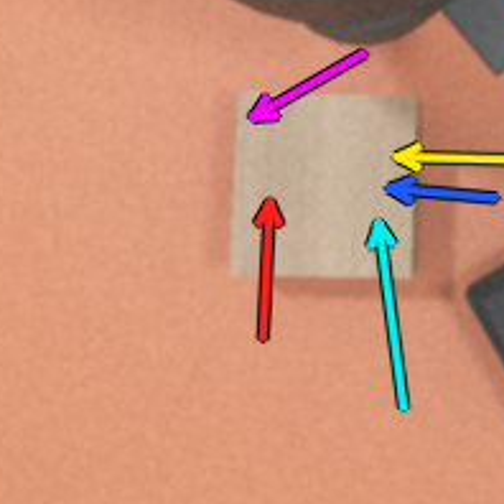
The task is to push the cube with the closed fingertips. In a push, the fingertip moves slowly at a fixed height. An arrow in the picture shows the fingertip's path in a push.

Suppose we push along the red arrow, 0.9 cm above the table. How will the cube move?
It slides, and turns clockwise by about 35° (seen from above).
